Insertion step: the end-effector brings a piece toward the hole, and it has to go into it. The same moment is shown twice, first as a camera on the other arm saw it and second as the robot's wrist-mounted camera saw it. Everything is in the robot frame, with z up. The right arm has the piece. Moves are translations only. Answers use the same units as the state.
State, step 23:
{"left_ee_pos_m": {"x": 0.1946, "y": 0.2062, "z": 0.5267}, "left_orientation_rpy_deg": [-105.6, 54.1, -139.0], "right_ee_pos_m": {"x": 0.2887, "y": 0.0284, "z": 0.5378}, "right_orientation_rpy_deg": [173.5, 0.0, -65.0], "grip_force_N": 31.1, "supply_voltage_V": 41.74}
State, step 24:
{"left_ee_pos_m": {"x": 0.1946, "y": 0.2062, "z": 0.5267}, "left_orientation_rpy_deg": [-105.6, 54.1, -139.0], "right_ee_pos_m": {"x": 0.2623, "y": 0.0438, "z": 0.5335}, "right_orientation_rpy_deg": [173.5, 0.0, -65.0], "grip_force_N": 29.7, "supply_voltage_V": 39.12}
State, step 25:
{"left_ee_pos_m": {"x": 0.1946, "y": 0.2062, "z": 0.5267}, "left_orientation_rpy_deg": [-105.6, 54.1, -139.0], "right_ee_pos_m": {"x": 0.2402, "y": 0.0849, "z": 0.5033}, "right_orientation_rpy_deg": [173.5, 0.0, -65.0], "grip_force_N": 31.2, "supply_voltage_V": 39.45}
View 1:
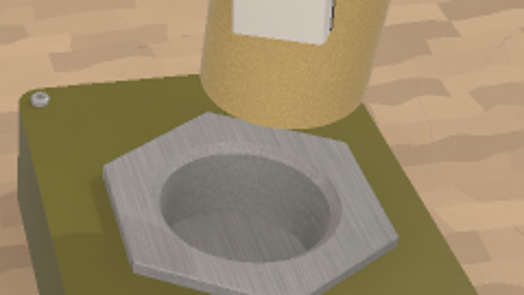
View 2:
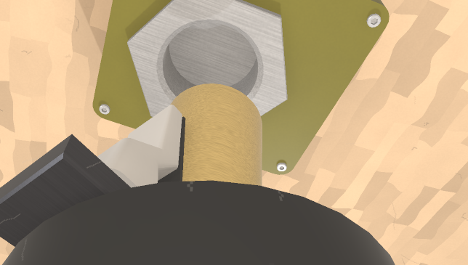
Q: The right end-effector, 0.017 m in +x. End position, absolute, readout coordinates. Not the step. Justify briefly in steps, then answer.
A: Now at {"x": 0.2402, "y": 0.0849, "z": 0.5033}
Move by {"x": 0.0170, "y": 0.0000, "z": 0.0000}
x: 0.2402 + 0.0170 = 0.2572
y: 0.0849 + 0.0000 = 0.0849
z: 0.5033 + 0.0000 = 0.5033
Answer: {"x": 0.2572, "y": 0.0849, "z": 0.5033}
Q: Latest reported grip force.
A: 31.2 N
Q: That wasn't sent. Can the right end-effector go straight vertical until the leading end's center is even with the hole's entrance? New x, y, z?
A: {"x": 0.2402, "y": 0.0849, "z": 0.4754}
